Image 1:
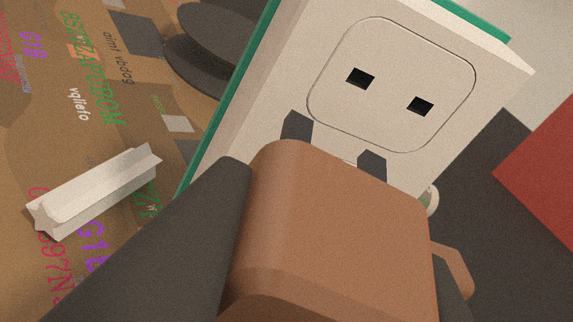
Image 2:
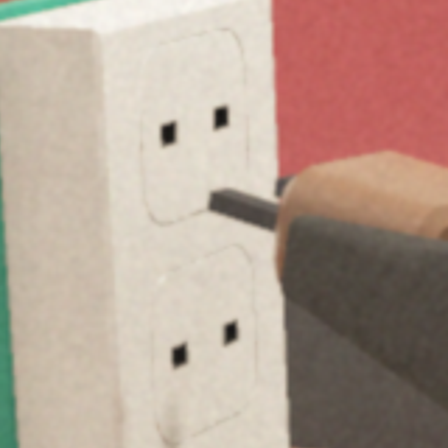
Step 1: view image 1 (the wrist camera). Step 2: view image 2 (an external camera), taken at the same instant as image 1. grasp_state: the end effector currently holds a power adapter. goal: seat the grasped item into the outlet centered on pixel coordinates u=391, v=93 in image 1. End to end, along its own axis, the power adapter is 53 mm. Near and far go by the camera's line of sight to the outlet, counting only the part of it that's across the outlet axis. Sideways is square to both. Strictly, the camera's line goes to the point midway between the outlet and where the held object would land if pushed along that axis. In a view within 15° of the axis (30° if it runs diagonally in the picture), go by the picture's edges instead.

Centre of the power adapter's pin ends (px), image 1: (336, 138)
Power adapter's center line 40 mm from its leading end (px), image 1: (324, 278)
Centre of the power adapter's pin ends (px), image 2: (249, 191)
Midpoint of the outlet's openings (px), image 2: (195, 125)
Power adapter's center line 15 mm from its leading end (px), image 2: (312, 212)
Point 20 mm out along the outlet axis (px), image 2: (284, 129)
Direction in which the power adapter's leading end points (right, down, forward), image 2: [-0.84, -0.30, 0.45]
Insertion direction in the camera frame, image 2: [-0.92, -0.08, 0.38]
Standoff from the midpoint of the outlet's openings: 21 mm
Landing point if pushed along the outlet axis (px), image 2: (155, 186)
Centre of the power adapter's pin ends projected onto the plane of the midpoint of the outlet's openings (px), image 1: (324, 96)
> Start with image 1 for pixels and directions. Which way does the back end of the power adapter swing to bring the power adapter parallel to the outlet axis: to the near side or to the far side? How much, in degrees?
0°
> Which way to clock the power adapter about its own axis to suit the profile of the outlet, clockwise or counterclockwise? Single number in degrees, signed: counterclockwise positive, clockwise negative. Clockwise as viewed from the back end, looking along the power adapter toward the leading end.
+2
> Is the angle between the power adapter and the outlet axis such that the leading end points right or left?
Right
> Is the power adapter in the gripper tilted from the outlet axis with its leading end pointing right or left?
Right
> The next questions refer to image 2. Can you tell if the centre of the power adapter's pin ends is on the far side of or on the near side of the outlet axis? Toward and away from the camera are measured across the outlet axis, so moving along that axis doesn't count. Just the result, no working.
Near side
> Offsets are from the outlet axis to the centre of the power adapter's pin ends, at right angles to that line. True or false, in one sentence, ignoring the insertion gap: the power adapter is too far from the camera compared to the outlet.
False, it is not too far from the camera.
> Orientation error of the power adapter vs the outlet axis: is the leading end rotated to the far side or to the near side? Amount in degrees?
Far side, 6°
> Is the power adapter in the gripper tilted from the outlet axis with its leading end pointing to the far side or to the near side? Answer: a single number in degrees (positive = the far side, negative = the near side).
+6
